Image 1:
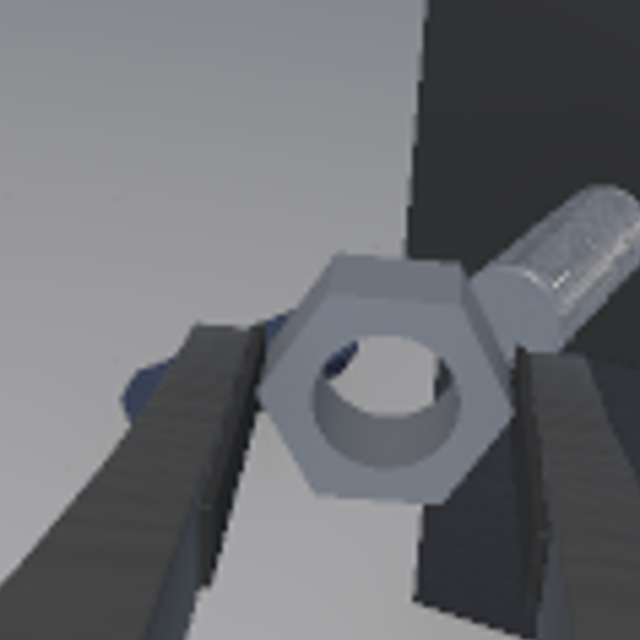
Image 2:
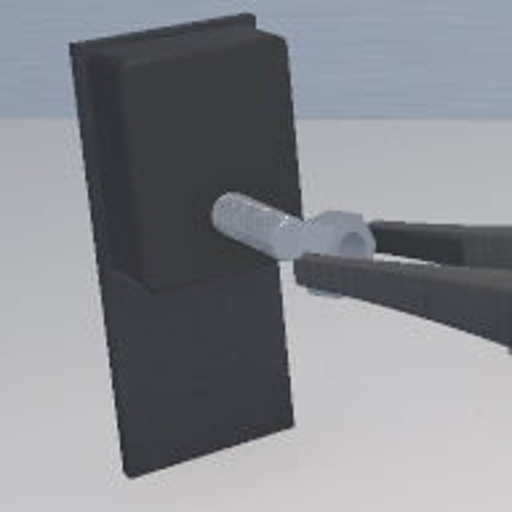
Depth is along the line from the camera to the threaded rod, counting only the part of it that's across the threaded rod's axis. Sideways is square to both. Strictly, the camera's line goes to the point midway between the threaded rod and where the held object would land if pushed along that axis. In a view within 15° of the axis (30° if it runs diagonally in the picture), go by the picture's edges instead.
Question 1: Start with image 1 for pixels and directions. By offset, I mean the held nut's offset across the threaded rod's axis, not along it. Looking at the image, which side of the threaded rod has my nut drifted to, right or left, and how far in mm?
Left, 3.8 mm
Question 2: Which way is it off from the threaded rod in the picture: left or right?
Left
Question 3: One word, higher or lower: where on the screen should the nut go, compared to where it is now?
lower
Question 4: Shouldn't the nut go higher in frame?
No
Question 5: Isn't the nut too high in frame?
Yes
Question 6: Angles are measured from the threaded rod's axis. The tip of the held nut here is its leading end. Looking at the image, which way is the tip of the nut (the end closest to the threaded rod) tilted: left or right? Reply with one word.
left
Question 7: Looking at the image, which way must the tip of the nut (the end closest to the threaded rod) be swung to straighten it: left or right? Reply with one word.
right
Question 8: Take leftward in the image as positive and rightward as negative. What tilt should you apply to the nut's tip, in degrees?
-23°
